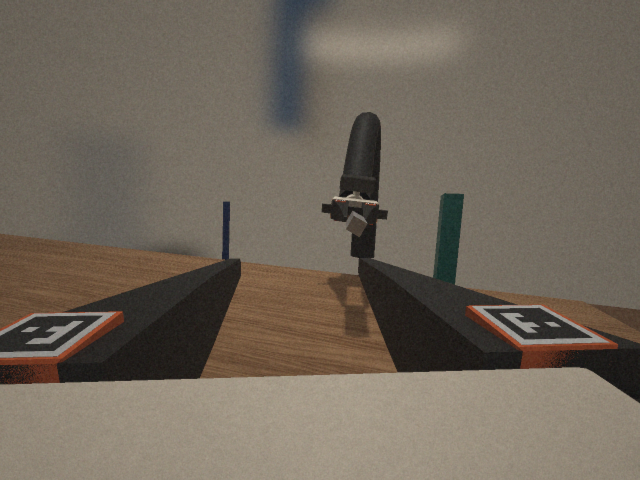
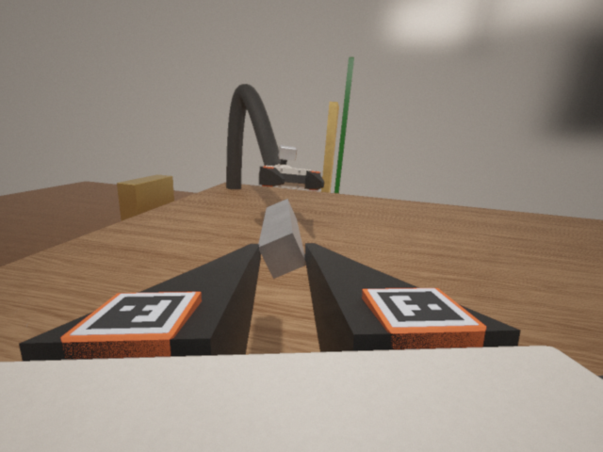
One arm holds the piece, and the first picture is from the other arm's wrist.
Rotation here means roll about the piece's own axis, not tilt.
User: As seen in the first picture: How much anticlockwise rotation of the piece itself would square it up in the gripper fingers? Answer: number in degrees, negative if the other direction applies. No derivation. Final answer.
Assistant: 23
